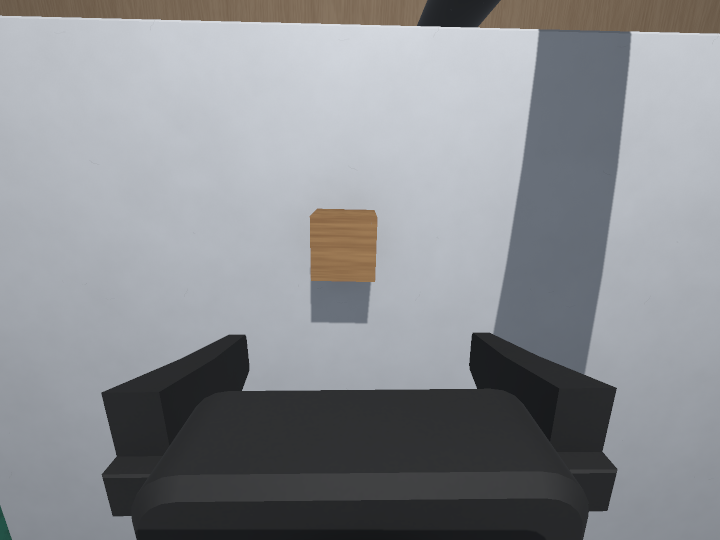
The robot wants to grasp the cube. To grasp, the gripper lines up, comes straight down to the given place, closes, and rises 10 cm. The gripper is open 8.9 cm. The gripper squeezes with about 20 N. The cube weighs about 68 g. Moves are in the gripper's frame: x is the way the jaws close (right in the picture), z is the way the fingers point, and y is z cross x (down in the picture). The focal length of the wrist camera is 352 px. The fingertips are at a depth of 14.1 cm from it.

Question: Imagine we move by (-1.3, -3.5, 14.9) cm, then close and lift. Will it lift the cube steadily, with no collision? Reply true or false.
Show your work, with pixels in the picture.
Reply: Open fingertips: (284, 215) and (398, 214)
Their height above the table: 2.5 cm
Way in: clear.
The fingers overlap it by 2.4 cm from their tips.
Width at the pads: 4.8 cm
Once gripped, the pads press on it head-on.
Weight: about 68 g
Center of mass: (344, 243), 2.2 cm horizontally from the middle of where it's gripped
The pads can hold that.
Answer: true

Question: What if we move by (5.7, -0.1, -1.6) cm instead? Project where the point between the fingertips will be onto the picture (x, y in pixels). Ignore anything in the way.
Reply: (520, 369)

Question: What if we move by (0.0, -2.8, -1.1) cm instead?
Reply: (358, 294)
